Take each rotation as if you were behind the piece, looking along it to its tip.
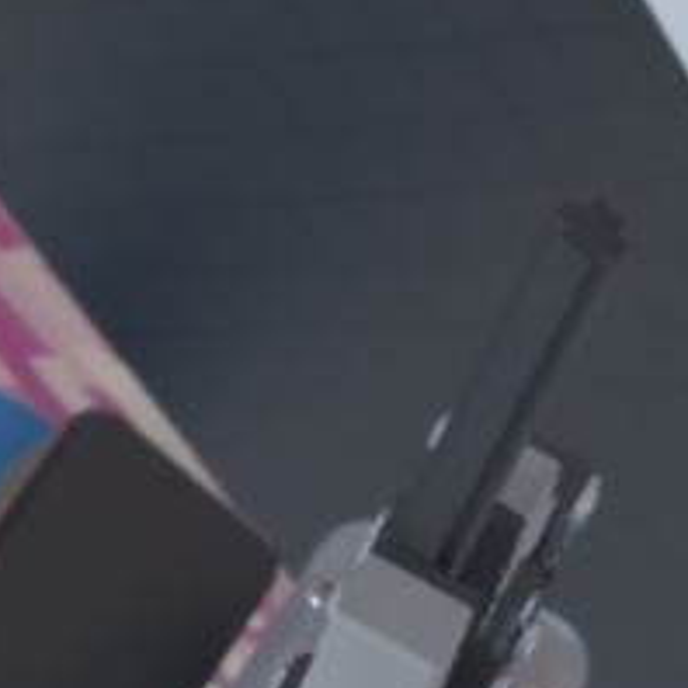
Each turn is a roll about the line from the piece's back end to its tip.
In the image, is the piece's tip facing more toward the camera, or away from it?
Toward
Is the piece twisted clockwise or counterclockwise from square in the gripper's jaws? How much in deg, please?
Counterclockwise, 10°
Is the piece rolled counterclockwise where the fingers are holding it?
Yes
